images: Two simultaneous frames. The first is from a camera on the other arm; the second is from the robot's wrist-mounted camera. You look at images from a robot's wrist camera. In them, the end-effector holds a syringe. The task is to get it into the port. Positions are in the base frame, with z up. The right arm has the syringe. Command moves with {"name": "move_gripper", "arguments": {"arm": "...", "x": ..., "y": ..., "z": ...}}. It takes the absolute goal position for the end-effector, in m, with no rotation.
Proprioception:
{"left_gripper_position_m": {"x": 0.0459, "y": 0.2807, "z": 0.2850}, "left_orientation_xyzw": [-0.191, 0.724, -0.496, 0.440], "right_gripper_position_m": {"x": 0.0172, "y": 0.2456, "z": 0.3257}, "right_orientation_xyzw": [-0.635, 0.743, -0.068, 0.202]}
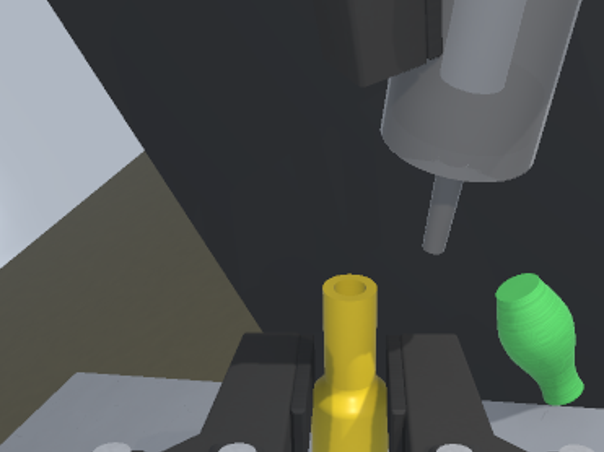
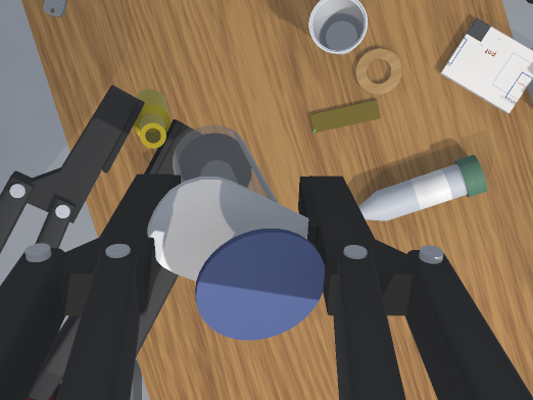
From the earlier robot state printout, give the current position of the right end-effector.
{"x": 0.0172, "y": 0.2456, "z": 0.3257}
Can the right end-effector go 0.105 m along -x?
{"name": "move_gripper", "arguments": {"arm": "right", "x": -0.0878, "y": 0.2456, "z": 0.3257}}
